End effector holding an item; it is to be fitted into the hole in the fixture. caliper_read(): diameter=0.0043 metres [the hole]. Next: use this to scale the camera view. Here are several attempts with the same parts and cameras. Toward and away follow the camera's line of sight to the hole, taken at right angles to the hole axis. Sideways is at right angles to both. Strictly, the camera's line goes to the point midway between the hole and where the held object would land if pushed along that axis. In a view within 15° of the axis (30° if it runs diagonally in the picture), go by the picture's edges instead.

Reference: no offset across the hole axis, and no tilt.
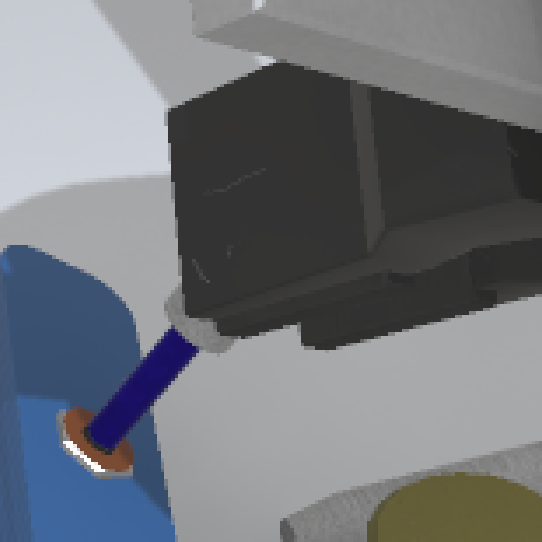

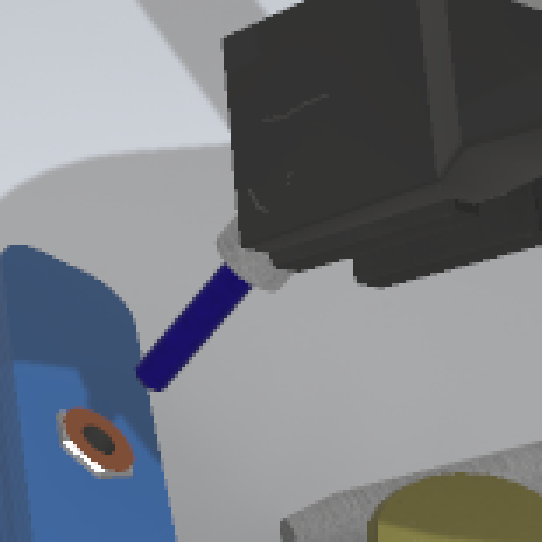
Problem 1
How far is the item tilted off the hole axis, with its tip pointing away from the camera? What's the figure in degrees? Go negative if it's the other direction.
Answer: 0

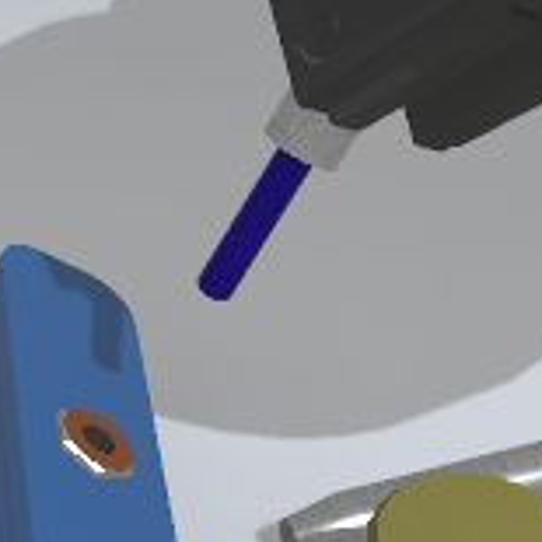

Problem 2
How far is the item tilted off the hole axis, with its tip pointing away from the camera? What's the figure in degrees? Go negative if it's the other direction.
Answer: -6

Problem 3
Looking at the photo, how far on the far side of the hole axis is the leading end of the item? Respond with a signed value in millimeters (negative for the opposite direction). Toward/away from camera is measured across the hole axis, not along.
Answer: 0.5

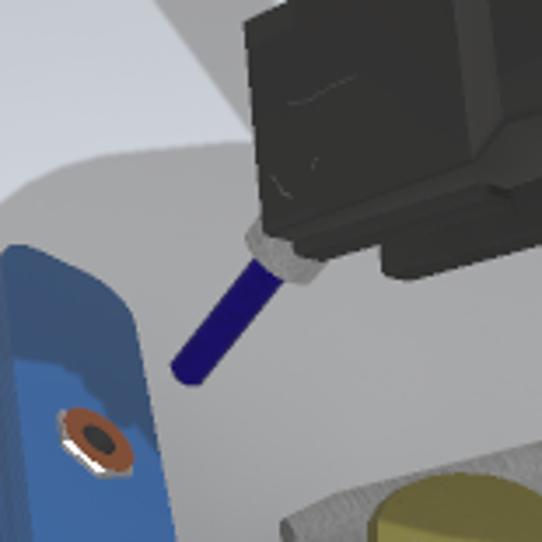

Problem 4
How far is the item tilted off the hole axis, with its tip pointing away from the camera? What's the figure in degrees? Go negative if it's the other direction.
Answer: 3

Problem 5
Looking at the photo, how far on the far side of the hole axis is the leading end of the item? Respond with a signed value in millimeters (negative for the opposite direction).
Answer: -1.2

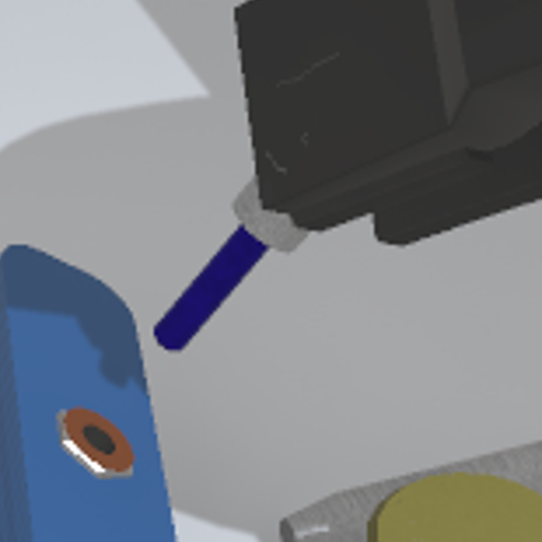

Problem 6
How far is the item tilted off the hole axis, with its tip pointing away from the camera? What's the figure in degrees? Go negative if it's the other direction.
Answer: 0

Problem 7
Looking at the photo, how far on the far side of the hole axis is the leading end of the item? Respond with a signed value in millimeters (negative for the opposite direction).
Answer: 6.8

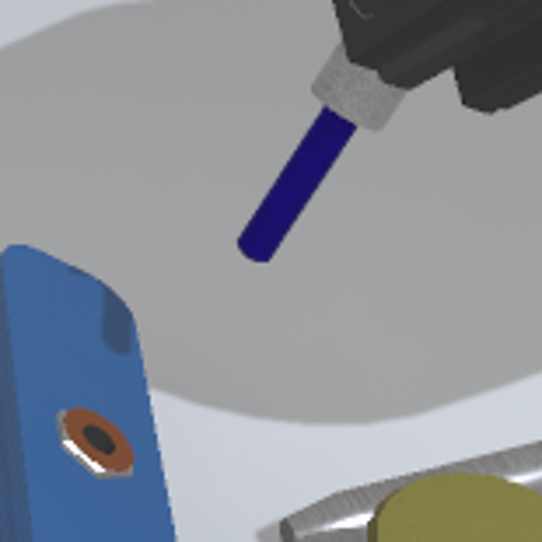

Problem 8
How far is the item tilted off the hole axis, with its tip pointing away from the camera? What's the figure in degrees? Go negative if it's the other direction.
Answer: -6

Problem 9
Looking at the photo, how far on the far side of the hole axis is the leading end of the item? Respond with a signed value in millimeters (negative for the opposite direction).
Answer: 1.0

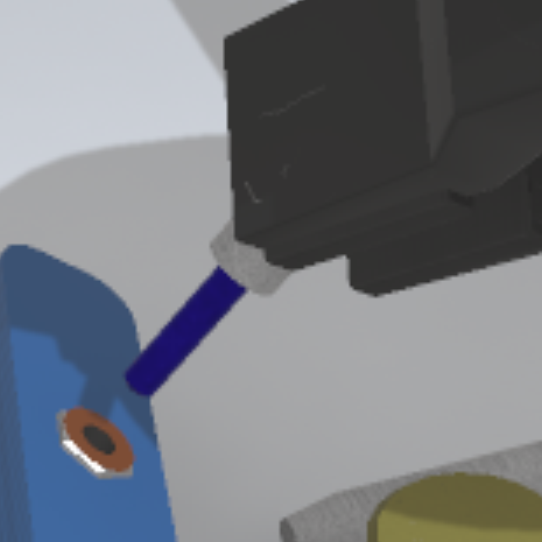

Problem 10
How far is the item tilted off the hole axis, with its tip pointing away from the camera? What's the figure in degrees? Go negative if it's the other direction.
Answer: -3

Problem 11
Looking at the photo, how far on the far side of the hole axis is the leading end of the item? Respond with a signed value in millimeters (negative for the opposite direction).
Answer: -1.4
